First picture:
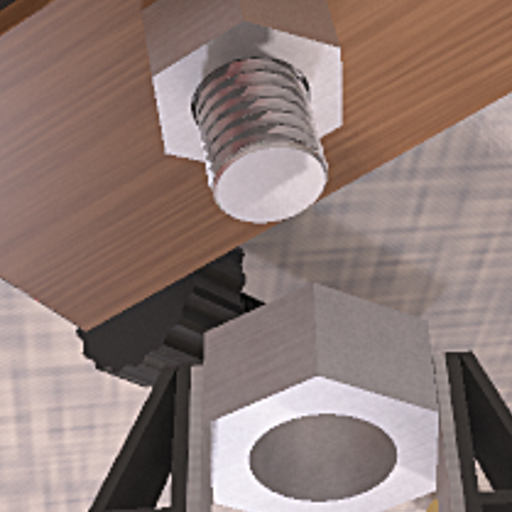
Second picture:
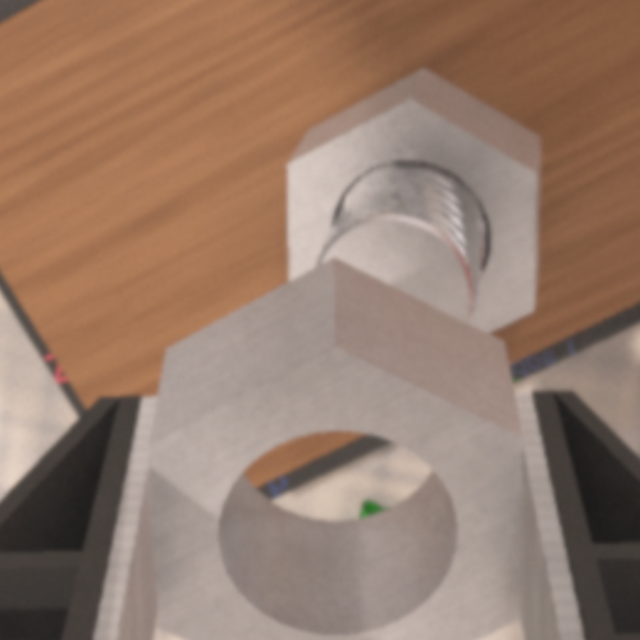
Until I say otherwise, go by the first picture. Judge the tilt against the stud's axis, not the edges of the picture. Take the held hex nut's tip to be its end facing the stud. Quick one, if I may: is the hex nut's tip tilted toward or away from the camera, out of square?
Away

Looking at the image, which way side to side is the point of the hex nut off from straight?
Right

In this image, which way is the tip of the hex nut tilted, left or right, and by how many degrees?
Right, 8 degrees

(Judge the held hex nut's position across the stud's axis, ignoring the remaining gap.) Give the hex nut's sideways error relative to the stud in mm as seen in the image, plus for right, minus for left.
+0.7 mm

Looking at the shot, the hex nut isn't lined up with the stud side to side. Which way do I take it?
Left
